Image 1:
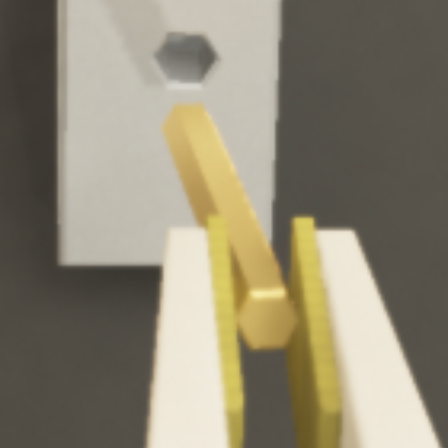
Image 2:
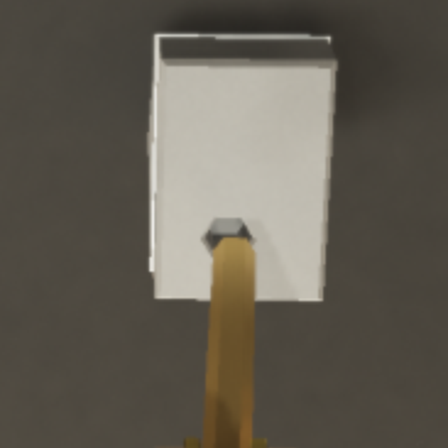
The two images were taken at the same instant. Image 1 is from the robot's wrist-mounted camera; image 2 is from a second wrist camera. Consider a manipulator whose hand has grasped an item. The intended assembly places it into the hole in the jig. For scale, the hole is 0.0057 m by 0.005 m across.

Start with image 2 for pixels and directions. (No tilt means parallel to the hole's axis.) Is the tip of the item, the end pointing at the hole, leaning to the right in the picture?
Yes
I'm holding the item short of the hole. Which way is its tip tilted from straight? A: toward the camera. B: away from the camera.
A
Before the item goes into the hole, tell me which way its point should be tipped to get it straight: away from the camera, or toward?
Away
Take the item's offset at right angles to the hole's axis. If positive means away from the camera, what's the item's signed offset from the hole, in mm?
-2.3 mm
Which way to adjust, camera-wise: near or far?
Far.
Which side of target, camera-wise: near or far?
Near.
